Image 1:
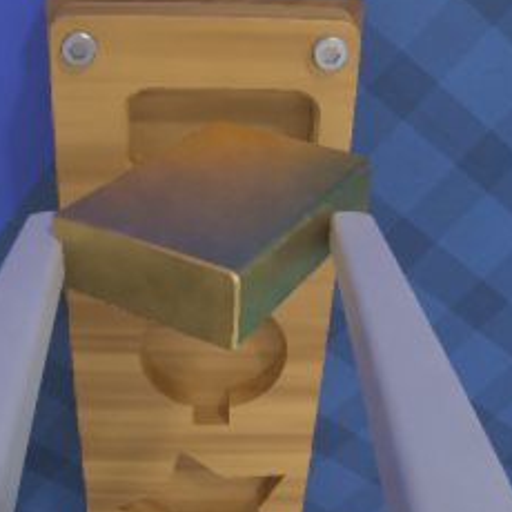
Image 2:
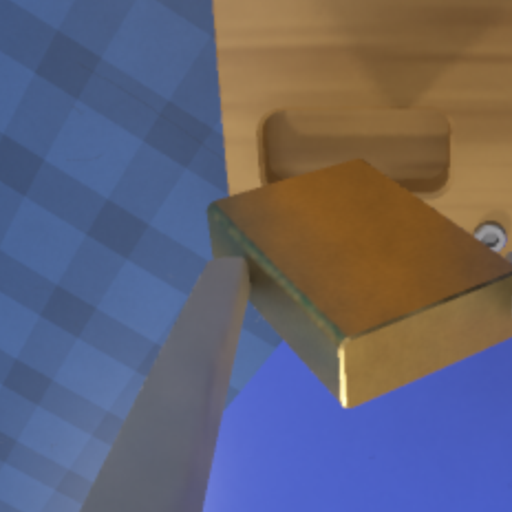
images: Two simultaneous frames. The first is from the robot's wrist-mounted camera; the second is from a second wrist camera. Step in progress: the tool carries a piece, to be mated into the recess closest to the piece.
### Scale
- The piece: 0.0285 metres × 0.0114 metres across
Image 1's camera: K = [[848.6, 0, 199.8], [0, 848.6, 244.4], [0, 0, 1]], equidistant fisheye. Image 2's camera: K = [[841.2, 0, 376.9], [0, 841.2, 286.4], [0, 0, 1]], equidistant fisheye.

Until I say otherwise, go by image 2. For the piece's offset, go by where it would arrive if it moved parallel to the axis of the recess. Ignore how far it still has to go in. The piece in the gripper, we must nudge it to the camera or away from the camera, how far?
To the camera, 3.7 mm.
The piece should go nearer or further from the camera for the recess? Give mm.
Nearer, 3.7 mm.
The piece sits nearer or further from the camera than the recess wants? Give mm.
Further, 3.7 mm.
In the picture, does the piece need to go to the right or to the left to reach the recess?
It needs to go to the right.
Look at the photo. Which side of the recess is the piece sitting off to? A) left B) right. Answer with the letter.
A
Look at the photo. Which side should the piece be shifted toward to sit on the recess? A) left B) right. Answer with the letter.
B
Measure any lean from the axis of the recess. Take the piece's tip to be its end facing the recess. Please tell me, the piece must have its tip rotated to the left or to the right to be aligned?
To the right.
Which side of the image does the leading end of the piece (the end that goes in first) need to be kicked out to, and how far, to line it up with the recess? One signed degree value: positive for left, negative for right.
-33°
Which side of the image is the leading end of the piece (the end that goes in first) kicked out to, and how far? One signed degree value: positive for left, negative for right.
33°
